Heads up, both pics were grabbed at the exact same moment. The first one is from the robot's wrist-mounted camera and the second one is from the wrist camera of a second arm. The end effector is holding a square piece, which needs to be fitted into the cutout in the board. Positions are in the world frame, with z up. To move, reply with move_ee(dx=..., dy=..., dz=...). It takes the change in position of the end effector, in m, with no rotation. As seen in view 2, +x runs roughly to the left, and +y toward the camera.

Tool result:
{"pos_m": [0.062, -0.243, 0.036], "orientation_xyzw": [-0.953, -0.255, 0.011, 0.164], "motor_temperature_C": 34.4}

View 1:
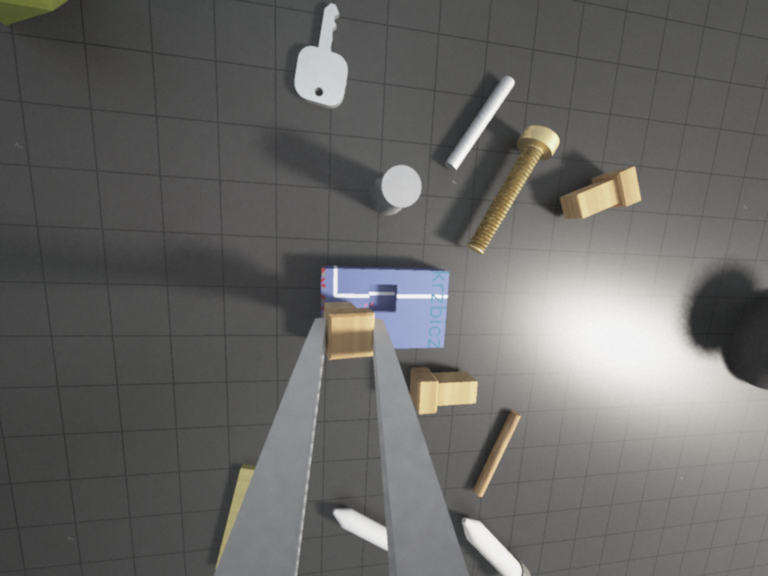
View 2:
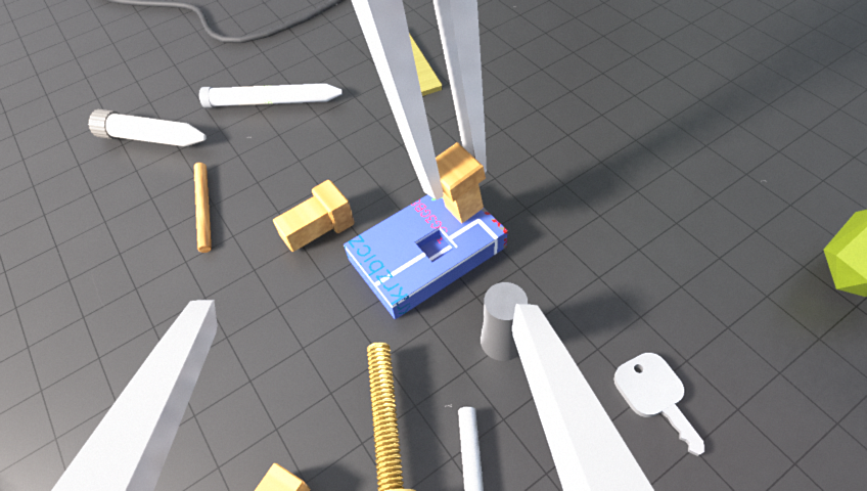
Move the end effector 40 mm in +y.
move_ee(dx=0.000, dy=0.040, dz=0.000)
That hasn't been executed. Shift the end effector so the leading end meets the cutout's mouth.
move_ee(dx=0.016, dy=0.018, dz=-0.001)
